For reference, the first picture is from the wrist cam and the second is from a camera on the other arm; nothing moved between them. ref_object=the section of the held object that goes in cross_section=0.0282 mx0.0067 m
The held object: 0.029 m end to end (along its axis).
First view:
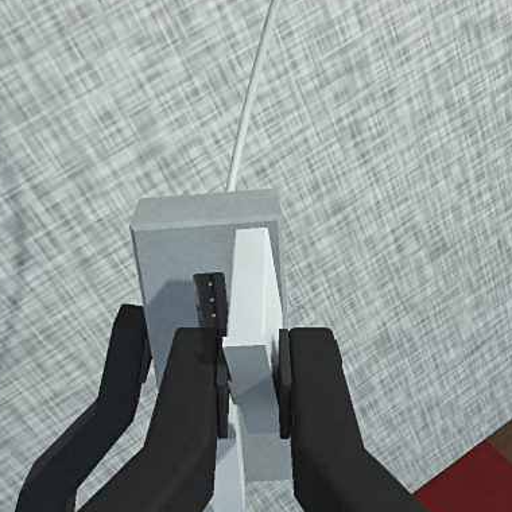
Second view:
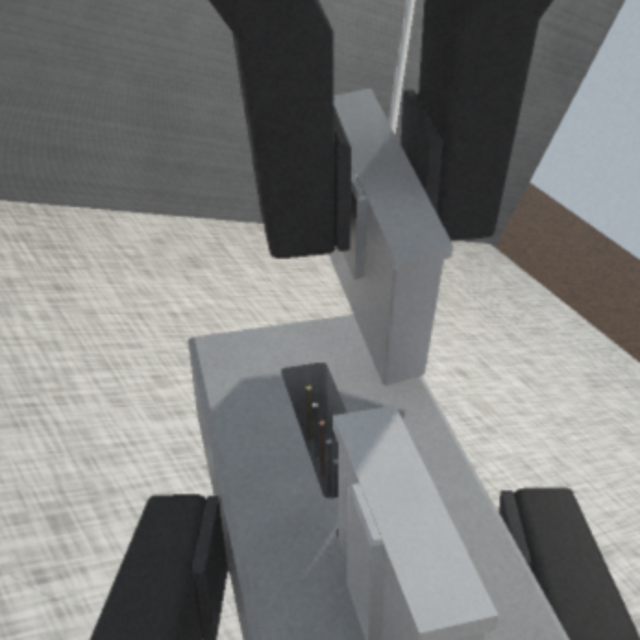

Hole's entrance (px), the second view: [325, 423]
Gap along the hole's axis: 7 mm
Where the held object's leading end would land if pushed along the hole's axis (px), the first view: [259, 259]
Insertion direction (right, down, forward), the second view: [-0.01, 0.80, 0.59]
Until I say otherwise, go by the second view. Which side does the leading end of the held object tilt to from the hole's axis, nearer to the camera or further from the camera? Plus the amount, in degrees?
Further, 19.8°
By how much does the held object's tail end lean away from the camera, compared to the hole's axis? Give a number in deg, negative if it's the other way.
-19.8
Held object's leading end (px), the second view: [373, 307]
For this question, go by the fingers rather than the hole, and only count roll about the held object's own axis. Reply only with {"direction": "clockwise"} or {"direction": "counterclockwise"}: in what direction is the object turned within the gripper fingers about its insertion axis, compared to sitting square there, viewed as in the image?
{"direction": "counterclockwise"}
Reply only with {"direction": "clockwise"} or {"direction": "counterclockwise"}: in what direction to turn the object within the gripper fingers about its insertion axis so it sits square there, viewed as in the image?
{"direction": "clockwise"}
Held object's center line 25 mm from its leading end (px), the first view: [256, 374]
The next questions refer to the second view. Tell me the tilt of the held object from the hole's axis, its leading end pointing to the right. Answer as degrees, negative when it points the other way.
-0.8
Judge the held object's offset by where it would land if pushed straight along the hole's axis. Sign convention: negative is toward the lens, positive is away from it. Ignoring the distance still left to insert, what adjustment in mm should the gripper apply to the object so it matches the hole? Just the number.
-19
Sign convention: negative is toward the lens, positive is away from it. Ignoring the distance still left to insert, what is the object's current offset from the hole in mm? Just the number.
19
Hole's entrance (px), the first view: [214, 326]
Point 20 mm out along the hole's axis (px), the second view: [324, 303]
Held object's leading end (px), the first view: [260, 274]
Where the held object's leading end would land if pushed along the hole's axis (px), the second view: [371, 344]
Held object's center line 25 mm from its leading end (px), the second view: [381, 190]
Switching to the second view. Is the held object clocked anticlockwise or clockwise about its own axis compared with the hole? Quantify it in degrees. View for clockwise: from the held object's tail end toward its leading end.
Anticlockwise, 3.6°
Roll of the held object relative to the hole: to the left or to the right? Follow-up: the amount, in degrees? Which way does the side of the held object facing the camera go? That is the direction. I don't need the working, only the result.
Right, 3.6°
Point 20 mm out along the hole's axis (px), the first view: [211, 379]
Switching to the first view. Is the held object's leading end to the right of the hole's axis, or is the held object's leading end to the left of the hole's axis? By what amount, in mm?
Right, 10 mm
